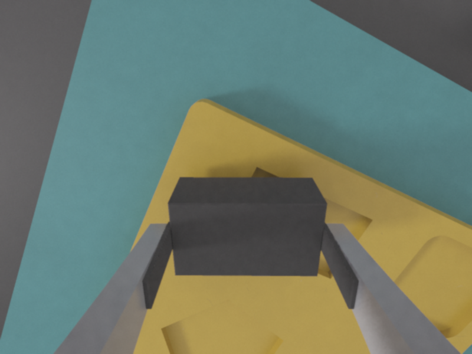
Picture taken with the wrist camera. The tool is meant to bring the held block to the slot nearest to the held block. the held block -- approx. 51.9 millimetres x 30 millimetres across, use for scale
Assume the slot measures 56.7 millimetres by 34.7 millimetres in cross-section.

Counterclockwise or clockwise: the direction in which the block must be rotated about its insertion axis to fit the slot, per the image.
clockwise
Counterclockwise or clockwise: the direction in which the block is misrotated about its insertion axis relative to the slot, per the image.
counterclockwise
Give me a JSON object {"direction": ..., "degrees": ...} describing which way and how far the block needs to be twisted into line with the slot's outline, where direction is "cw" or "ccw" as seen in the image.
{"direction": "cw", "degrees": 25}
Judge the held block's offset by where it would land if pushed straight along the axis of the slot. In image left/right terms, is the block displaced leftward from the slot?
Yes
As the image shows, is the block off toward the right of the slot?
No
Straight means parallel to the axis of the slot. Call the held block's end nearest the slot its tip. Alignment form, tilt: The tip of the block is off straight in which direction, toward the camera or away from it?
The tip is off straight by 3° toward the camera.
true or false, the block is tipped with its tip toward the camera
true
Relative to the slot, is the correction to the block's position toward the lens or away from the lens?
Away from the lens
